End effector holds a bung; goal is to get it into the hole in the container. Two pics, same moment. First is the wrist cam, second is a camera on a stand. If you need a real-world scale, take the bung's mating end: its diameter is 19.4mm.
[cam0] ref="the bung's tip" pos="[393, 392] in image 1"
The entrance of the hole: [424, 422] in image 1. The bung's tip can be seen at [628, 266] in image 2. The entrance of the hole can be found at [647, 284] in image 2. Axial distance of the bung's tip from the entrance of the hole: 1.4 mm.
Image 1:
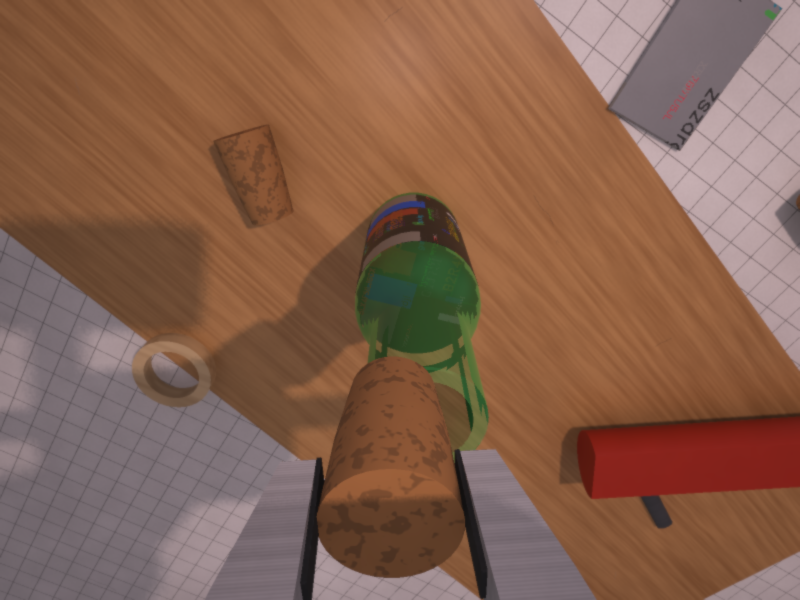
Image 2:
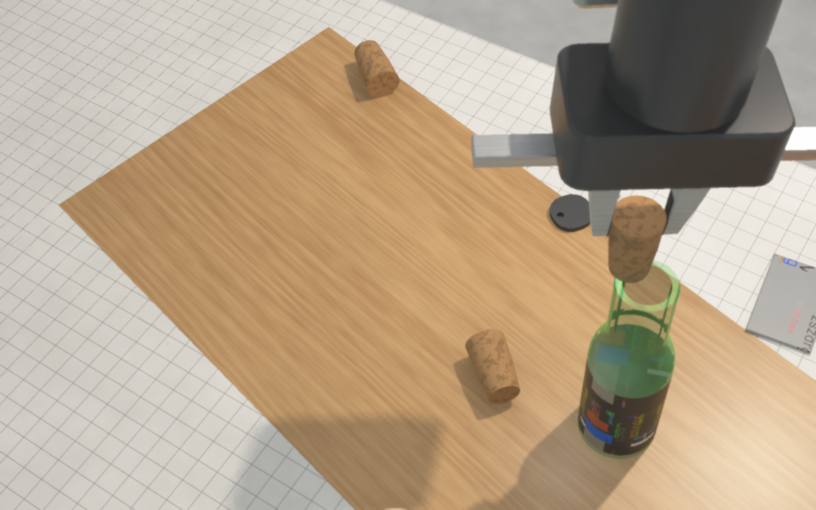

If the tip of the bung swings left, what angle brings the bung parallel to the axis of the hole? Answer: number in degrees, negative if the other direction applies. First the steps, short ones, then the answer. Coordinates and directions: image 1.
Tip at [393, 392]
30 mm back along its center line: [390, 514]
If it were straight, that would be at [389, 515]
The difference has a component of 1.0 px right
At about 7.05 px/mm, that's 1.0 / 7.05 = 0.1 mm
Its tail end leans asin(0.1 / 30) = 0° that way
Answer: 0
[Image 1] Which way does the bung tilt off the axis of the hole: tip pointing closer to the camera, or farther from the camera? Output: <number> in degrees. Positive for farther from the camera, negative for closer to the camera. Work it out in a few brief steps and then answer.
If it were straight, the bung would be seen about 35° from end-on
It's seen about 34° from end-on
Its tail end leans 35 - 34 = 1° closer to the camera, so its tip points farther from the camera
Answer: 1
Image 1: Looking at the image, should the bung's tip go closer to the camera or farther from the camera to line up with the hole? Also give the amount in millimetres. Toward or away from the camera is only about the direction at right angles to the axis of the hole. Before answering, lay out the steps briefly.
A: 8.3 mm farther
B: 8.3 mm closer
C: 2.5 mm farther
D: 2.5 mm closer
Image 1: tip at [393, 392], hole at [424, 422]
Image 2: tip at [628, 266], hole at [647, 284]
Let g be the gap along the axis, d the offset away from image 1's camera, and s the offset to the right in image 1
s ≈ -6.2 mm
In image 1 it looks -5.9 mm out along the axis: 0.62 g + 0.79 d + 0.04 s = -5.9
In image 2 it looks 5.6 mm out along the axis: 0.58 g - 0.77 d + 0.26 s = 5.6
Solving: g = 1.4 mm, d = -8.3 mm
Answer: A
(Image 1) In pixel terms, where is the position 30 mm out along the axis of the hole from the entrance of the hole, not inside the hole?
[432, 547]
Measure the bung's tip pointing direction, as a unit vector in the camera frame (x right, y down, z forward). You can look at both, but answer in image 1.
[0.00, -0.42, 0.91]
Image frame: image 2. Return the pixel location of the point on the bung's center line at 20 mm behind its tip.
[634, 235]
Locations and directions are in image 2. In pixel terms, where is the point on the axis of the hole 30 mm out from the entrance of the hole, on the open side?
[657, 239]
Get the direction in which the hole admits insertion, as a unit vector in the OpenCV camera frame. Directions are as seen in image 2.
[0.06, 0.59, 0.81]
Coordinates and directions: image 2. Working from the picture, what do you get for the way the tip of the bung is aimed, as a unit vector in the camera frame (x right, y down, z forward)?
[0.05, 0.59, 0.80]
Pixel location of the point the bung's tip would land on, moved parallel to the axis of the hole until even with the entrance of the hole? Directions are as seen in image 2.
[628, 268]
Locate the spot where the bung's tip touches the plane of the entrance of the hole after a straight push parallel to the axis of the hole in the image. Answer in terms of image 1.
[393, 388]
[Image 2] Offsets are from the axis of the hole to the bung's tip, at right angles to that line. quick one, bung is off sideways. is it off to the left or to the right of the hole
to the left
